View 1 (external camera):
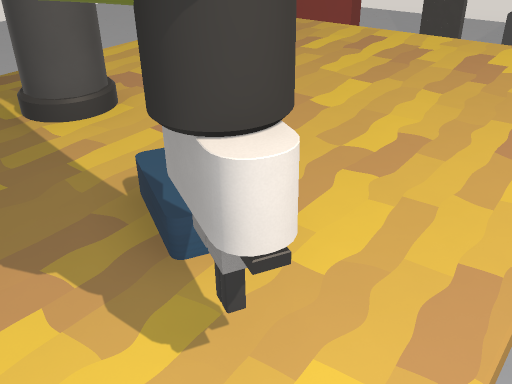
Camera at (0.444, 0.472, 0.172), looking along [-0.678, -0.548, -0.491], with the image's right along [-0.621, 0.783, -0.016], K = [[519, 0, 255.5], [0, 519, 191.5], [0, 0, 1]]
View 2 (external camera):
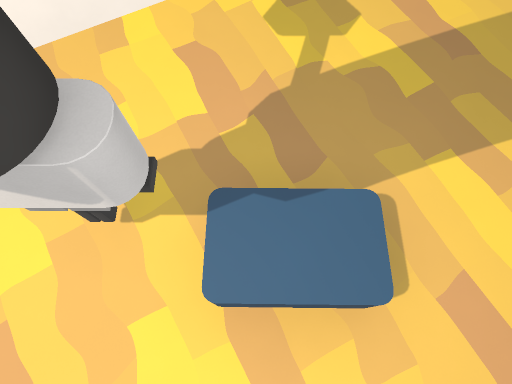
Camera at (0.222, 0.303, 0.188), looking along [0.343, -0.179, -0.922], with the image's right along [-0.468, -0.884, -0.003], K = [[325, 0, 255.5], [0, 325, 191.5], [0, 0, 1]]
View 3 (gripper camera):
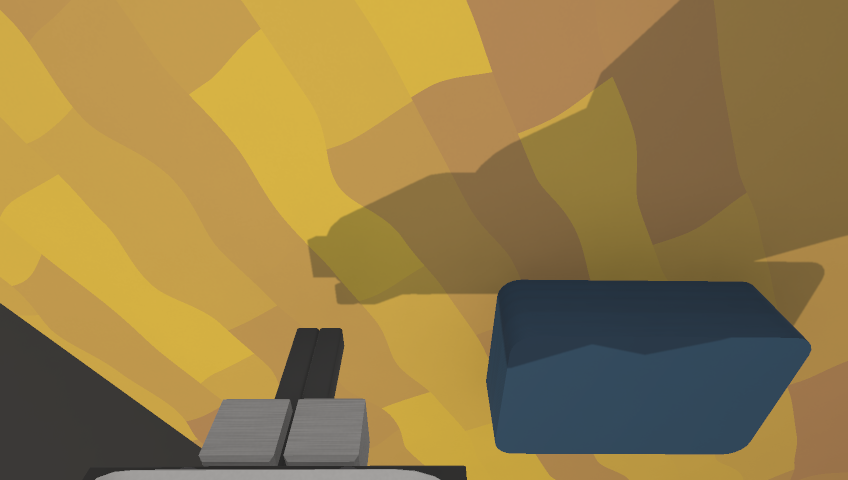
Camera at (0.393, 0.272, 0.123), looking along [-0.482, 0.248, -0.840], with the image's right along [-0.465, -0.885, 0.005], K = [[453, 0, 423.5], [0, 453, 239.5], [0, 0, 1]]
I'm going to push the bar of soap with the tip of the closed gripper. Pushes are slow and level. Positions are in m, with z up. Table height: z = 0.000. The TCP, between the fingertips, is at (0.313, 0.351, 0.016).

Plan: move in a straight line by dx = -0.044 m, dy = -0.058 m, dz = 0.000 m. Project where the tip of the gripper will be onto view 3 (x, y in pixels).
(536, 363)

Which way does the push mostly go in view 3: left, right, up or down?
right

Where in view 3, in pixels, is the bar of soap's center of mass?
(624, 369)

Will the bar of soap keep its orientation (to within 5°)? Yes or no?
Yes

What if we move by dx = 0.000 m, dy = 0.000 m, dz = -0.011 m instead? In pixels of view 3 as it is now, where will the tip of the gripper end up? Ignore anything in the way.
(326, 315)

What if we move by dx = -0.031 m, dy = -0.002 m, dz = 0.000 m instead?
(377, 391)
